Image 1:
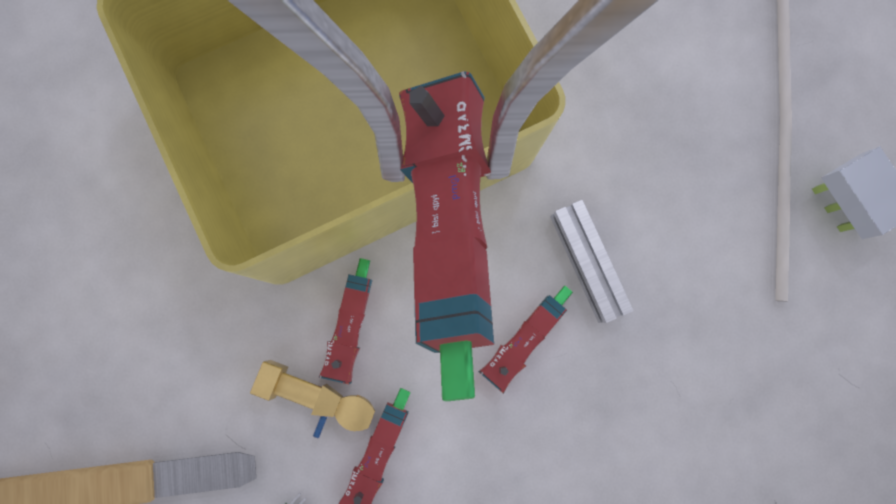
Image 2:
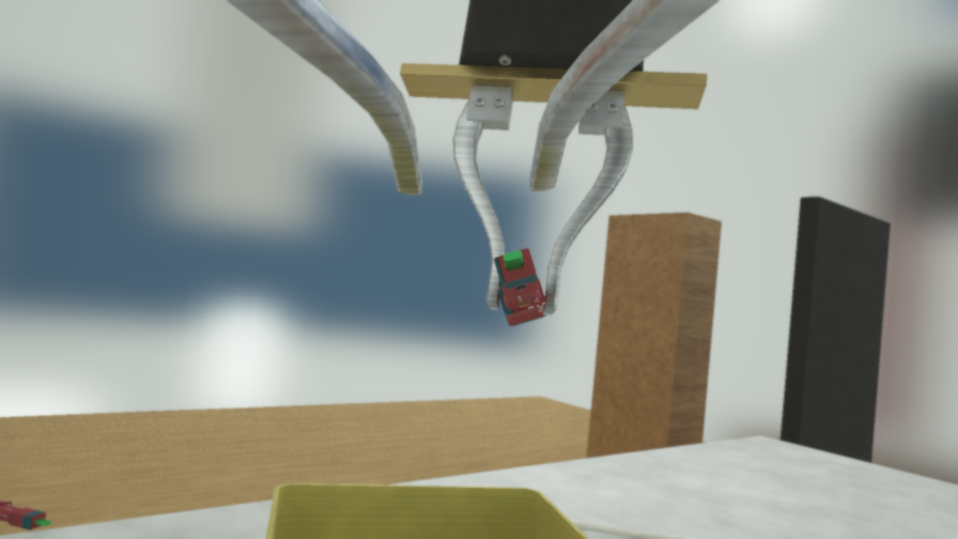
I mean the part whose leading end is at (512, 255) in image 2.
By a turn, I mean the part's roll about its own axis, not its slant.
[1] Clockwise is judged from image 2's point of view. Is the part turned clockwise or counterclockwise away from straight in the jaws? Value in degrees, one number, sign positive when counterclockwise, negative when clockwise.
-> 22.9
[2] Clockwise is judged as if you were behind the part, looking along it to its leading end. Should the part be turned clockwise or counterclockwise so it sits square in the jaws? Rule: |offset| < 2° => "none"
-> counterclockwise
